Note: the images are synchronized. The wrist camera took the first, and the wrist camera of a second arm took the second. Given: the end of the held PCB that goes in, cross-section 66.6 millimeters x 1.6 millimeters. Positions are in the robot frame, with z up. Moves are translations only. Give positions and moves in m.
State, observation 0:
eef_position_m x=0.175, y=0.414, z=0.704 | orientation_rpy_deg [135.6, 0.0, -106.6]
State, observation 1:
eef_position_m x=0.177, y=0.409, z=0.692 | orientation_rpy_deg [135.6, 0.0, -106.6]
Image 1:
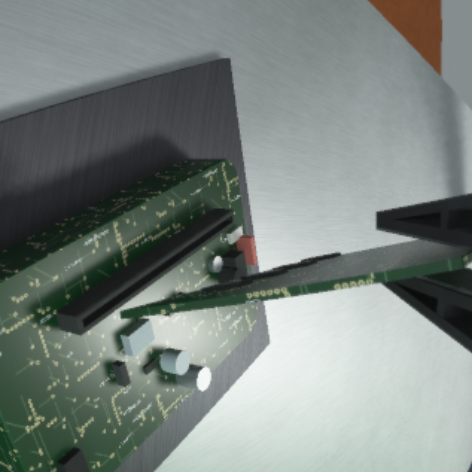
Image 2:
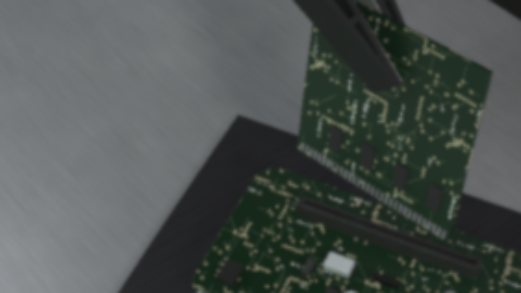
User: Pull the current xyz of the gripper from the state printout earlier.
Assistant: x=0.177, y=0.409, z=0.692
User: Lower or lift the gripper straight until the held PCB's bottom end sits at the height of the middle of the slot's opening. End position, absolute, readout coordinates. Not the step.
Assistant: x=0.177, y=0.409, z=0.672
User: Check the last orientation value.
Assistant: [135.6, 0.0, -106.6]
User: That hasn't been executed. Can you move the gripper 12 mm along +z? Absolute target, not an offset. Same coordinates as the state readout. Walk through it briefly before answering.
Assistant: Now at x=0.177, y=0.409, z=0.692
Move by x=0.000, y=0.000, z=0.012
x: 0.177 + 0.000 = 0.177
y: 0.409 + 0.000 = 0.409
z: 0.692 + 0.012 = 0.704
So: x=0.177, y=0.409, z=0.704
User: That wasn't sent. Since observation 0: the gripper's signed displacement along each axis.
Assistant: x=0.002, y=-0.005, z=-0.012
